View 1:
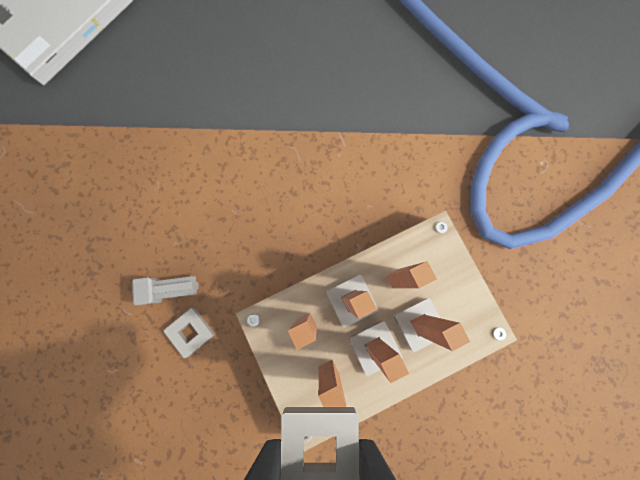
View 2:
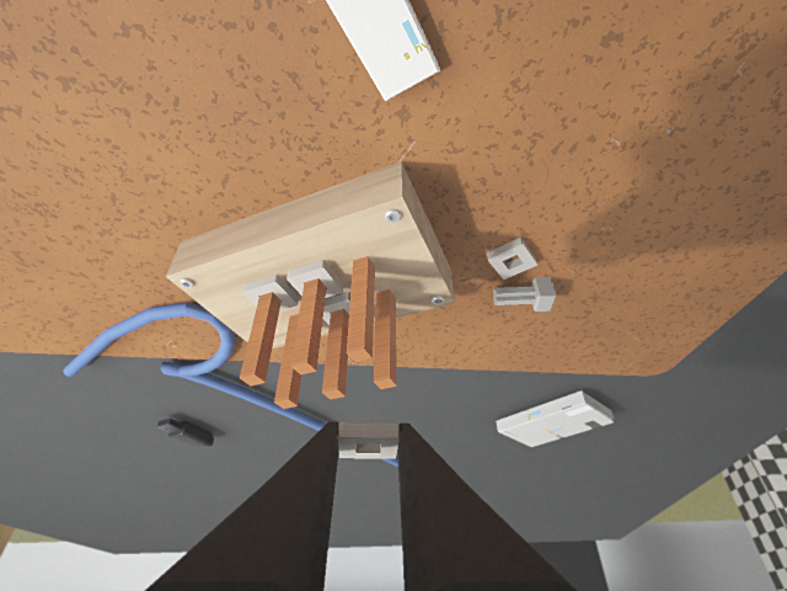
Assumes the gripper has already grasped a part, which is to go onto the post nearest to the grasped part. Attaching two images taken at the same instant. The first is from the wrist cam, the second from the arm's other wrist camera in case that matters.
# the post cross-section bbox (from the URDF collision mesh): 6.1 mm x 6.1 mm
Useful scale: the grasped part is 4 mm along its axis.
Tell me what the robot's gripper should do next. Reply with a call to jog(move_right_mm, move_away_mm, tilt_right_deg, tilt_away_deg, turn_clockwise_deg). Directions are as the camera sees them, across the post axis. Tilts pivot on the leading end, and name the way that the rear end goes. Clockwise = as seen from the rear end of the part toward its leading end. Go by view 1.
jog(3.6, -1.3, 0, 0, -26)
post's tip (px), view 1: (332, 401)
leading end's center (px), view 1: (319, 445)
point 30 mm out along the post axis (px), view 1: (337, 448)
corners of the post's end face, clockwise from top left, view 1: (318, 395), (337, 386), (346, 406), (327, 416)
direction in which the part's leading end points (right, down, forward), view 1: [0.00, 0.14, 0.99]
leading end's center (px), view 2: (368, 433)
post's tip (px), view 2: (359, 355)
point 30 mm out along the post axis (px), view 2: (354, 453)
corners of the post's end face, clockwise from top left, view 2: (346, 353), (364, 349), (372, 358), (355, 362)
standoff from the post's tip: 25.2 mm
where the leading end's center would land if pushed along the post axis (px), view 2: (371, 353)
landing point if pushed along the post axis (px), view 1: (319, 406)
